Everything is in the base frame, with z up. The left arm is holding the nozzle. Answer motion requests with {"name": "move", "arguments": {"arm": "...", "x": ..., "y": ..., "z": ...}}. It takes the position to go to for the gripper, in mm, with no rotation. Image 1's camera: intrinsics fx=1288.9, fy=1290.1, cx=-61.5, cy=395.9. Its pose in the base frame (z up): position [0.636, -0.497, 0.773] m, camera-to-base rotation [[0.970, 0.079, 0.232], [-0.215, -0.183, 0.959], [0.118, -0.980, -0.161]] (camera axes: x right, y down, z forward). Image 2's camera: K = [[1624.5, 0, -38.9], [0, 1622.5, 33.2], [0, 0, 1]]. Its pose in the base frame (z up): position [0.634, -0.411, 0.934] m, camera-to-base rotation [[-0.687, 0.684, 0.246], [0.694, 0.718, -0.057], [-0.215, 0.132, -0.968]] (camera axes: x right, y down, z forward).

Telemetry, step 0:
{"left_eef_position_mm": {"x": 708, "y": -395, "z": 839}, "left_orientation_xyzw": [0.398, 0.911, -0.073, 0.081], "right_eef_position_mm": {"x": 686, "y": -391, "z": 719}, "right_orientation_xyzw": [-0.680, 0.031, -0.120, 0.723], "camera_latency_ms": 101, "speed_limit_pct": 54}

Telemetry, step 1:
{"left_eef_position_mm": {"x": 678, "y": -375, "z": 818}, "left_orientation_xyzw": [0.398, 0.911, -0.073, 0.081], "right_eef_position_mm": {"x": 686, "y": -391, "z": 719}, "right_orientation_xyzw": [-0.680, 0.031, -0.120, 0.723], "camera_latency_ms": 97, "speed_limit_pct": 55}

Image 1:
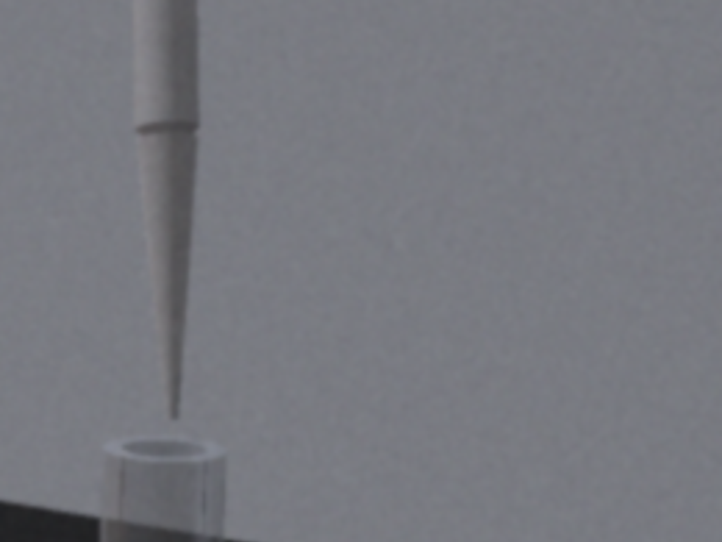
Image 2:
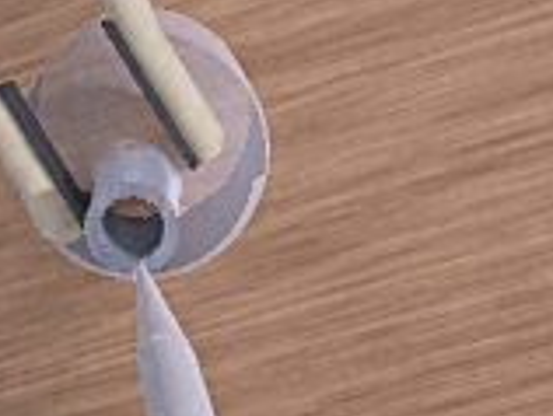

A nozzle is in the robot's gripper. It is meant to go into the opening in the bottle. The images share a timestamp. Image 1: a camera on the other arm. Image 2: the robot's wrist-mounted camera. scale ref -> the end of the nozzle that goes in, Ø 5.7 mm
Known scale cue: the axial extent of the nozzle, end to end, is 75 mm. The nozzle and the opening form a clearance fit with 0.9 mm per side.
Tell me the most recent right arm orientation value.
[-0.680, 0.031, -0.120, 0.723]
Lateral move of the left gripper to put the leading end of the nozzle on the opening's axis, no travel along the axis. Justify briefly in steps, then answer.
Now at {"x": 678, "y": -375, "z": 818}
Move by {"x": -2, "y": -4, "z": 0}
x: 678 - 2 = 676
y: -375 - 4 = -379
z: 818 + 0 = 818
=> {"name": "move", "arguments": {"arm": "left", "x": 676, "y": -379, "z": 818}}
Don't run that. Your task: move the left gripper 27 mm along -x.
{"name": "move", "arguments": {"arm": "left", "x": 651, "y": -375, "z": 818}}
